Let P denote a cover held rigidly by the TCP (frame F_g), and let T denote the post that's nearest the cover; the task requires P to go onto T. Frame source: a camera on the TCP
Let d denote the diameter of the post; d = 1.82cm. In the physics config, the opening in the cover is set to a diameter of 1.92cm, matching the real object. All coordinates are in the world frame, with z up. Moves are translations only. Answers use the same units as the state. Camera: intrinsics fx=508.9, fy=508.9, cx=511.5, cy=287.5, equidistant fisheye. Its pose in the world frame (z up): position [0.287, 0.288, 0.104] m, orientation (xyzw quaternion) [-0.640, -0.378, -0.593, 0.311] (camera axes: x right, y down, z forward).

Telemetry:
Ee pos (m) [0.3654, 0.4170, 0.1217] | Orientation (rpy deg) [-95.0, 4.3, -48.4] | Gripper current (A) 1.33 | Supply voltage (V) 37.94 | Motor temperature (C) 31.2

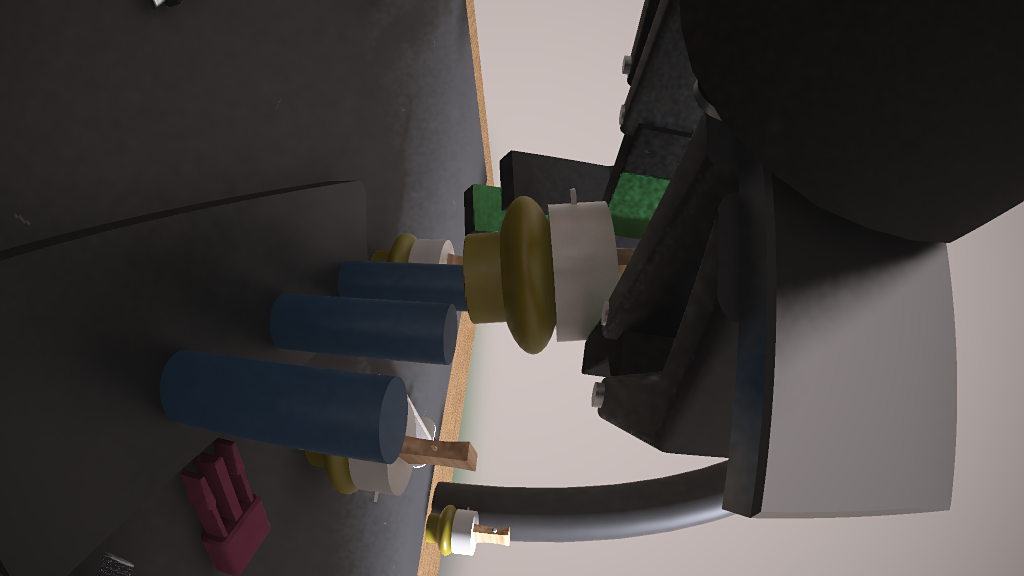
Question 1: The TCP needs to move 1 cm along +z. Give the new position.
[0.3654, 0.4170, 0.1317]
